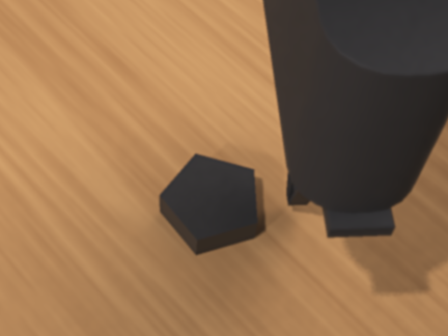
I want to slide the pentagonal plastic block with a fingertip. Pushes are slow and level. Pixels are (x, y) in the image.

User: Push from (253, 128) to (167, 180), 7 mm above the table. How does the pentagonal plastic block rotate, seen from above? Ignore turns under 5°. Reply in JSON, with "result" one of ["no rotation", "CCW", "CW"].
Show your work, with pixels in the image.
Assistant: In the image, it goes mostly left.
The center of mass is at (211, 203).
The push's line passes above the center of mass.
Pushing left, above the center of mass, turns it counterclockwise.
Answer: {"result": "CCW"}
